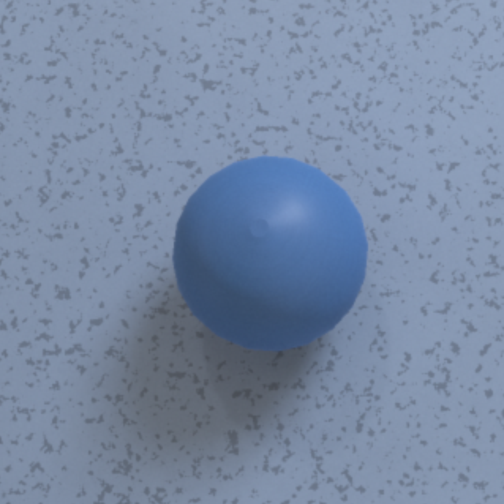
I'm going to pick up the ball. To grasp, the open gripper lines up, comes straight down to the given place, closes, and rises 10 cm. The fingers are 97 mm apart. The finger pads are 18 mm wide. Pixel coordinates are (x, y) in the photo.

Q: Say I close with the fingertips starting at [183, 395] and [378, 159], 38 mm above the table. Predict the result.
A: It's held firmly, and lifts cleanly.
